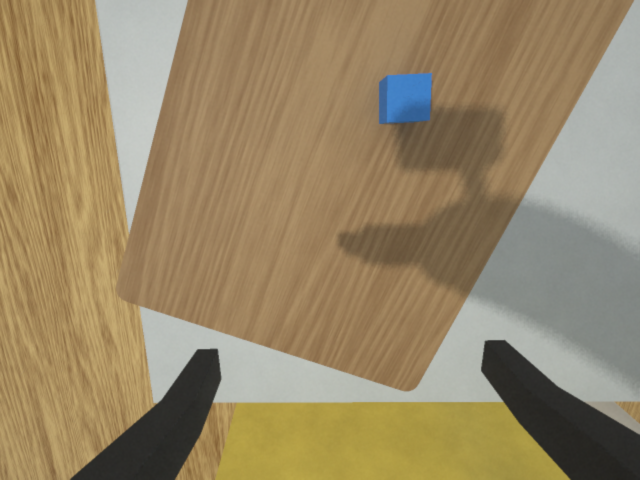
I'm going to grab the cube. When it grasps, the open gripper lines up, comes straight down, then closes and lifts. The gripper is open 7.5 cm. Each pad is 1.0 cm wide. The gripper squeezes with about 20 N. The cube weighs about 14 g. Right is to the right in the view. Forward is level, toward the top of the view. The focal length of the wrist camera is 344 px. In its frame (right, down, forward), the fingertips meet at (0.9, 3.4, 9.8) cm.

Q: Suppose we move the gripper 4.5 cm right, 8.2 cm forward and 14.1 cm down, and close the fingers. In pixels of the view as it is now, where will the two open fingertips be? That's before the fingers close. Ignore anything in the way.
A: (342, 103) and (463, 101)

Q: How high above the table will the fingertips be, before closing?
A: 0.9 cm

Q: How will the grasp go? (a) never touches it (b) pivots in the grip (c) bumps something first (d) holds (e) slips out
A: d
